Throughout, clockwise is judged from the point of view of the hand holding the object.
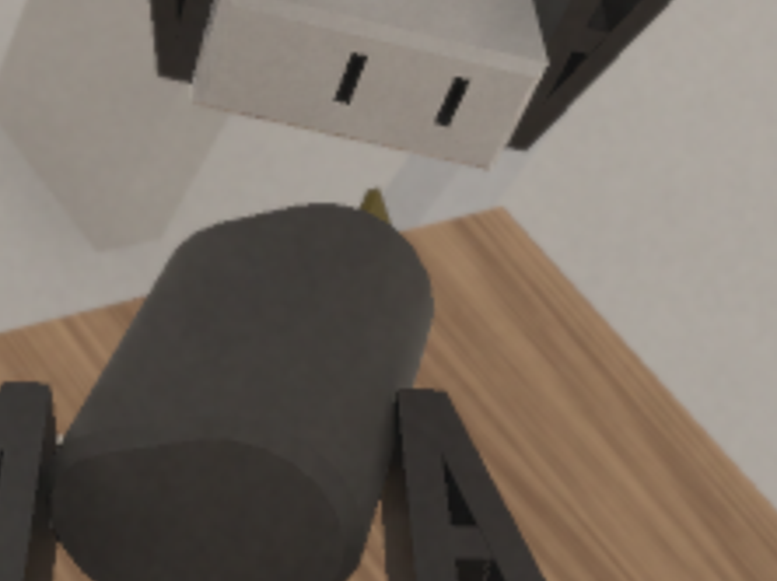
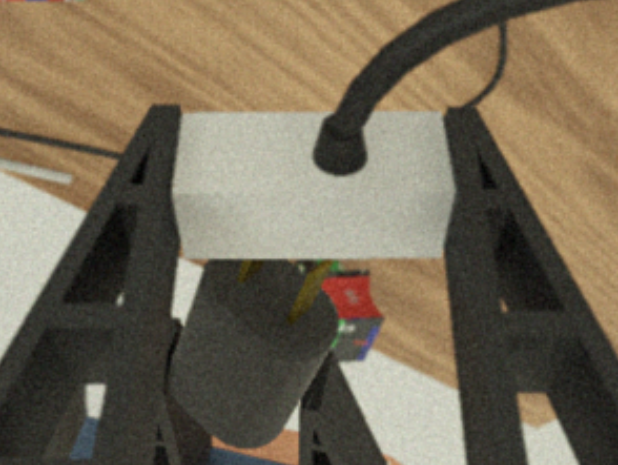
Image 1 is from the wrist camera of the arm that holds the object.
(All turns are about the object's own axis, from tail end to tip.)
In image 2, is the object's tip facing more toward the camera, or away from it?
toward
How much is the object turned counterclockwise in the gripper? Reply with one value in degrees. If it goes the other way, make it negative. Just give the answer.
23
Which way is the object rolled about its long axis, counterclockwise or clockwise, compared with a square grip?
counterclockwise
